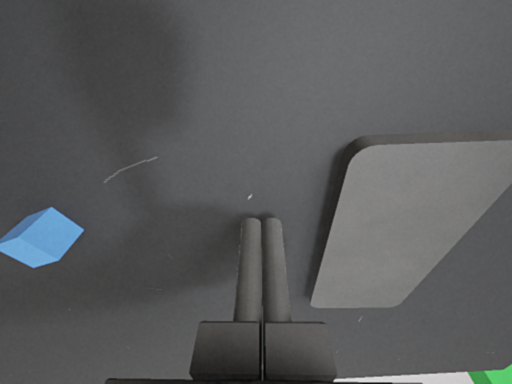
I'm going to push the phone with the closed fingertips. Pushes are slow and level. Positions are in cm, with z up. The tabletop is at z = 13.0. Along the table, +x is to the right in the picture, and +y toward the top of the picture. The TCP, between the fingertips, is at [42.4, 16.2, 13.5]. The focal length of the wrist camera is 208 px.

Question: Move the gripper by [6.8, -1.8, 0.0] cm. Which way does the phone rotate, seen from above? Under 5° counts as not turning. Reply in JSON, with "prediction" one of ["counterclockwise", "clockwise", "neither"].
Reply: {"prediction": "neither"}

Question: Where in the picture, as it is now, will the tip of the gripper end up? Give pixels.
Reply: [368, 248]
